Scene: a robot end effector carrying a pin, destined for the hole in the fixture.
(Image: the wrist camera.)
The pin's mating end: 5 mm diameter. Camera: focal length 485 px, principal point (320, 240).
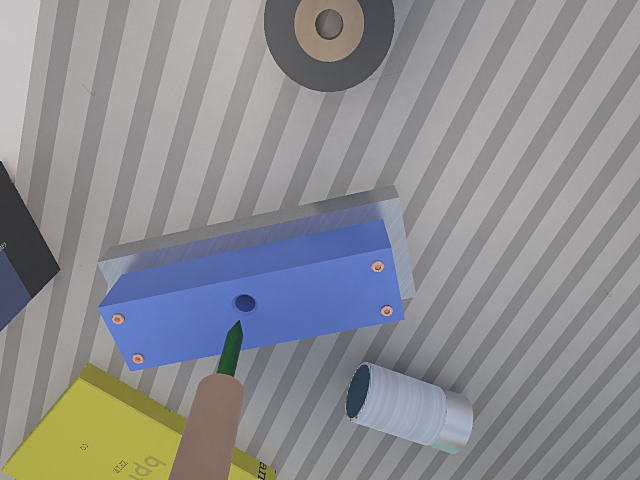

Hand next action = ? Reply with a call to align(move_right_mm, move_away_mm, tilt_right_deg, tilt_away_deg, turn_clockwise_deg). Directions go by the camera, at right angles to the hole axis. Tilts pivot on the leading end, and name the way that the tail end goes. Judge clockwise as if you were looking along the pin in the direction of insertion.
align(0.6, 0.4, 0, 0, 0)
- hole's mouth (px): (244, 305)
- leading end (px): (238, 321)
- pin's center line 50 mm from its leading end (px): (206, 450)
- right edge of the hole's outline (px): (254, 307)
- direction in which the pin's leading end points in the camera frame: [0.00, -0.44, 0.90]
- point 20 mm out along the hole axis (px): (235, 341)
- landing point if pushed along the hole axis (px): (243, 303)
